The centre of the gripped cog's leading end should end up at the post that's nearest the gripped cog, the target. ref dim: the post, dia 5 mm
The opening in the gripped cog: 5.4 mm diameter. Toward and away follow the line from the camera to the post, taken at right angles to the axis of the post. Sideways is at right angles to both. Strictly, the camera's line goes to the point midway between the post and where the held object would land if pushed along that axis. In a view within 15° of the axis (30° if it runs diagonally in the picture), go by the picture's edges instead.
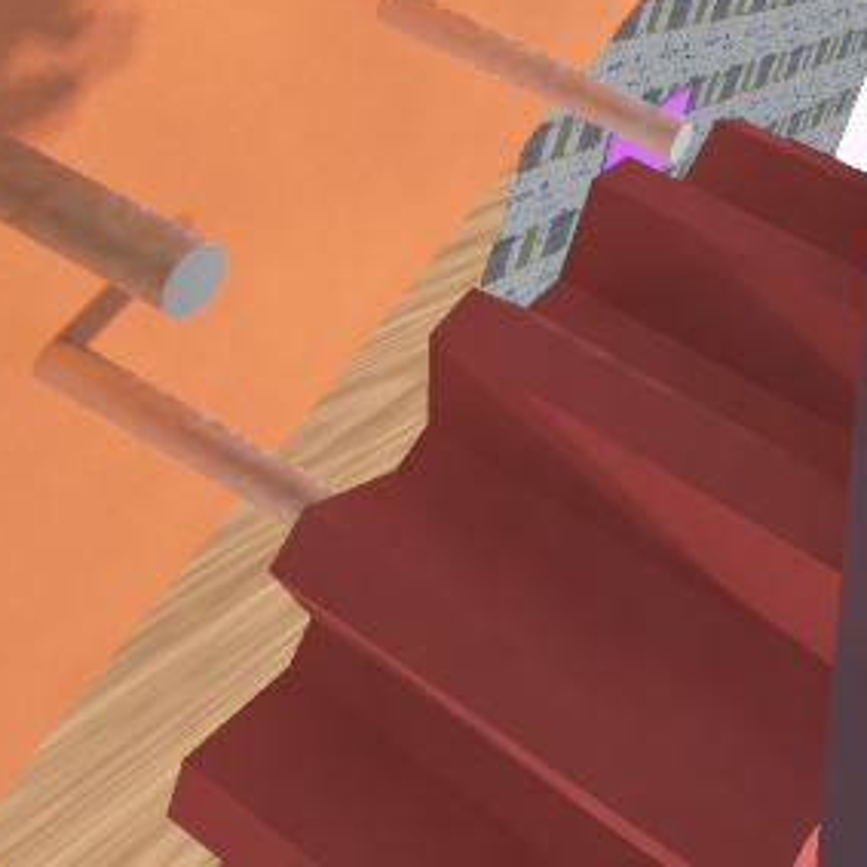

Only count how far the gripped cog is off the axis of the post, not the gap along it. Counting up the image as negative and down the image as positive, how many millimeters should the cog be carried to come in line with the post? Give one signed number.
-3.1 mm

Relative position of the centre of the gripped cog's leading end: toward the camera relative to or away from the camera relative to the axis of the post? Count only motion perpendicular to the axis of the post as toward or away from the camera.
toward

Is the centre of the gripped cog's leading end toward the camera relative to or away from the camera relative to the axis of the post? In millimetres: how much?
toward, 2.5 mm

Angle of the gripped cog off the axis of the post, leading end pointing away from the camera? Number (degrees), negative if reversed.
+7.1
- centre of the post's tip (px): x=194, y=281
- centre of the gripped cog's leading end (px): x=574, y=554
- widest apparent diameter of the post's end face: 85 px
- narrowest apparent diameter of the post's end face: 45 px
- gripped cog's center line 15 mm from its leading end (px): x=803, y=698

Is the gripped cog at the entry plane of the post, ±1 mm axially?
no
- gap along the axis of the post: 30.7 mm
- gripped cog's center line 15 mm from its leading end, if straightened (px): x=813, y=688
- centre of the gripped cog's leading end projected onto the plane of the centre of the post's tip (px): x=142, y=313
